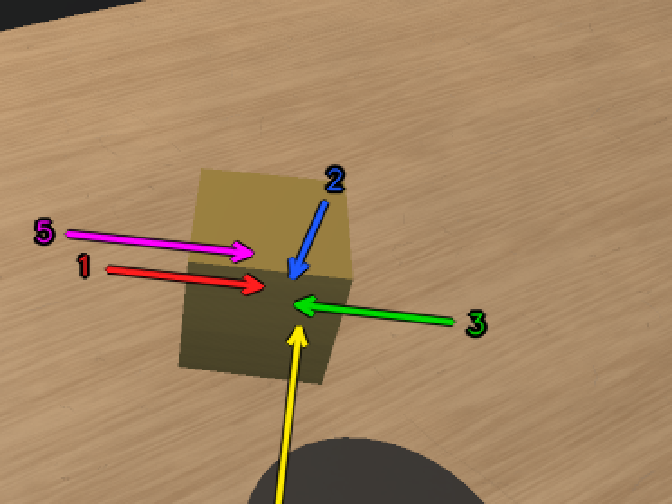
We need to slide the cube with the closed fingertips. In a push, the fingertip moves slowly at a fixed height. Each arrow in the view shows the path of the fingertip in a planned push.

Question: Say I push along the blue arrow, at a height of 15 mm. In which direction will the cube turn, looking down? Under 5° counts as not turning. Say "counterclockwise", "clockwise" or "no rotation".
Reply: clockwise
